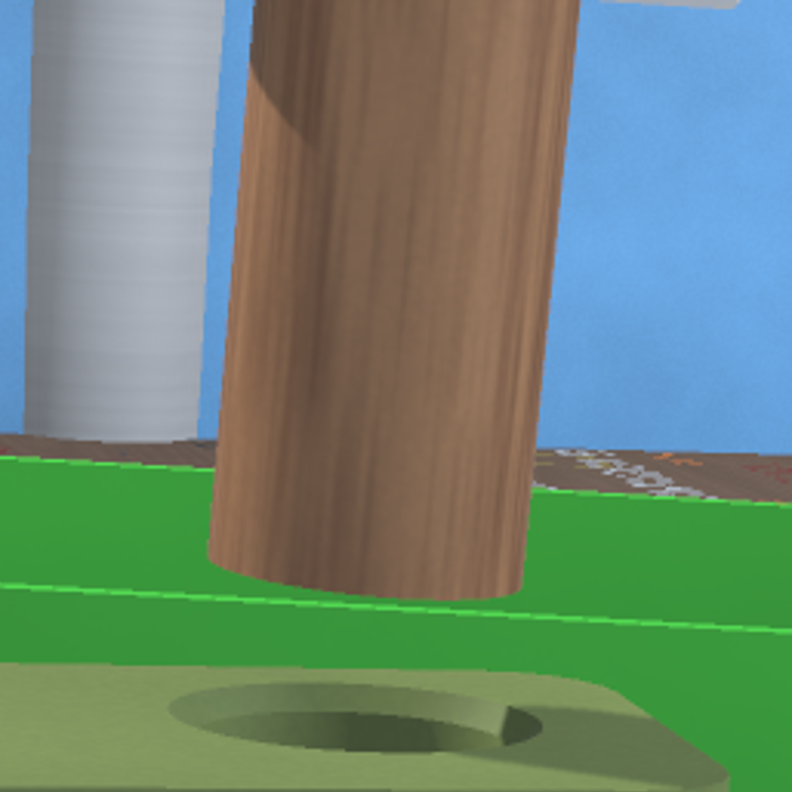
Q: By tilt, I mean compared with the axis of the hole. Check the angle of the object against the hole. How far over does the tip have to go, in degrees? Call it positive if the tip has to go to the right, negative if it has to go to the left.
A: +2°
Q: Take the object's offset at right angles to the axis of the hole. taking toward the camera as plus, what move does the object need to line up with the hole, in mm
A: +3 mm
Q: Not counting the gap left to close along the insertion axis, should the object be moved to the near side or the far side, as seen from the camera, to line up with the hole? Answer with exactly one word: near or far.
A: near
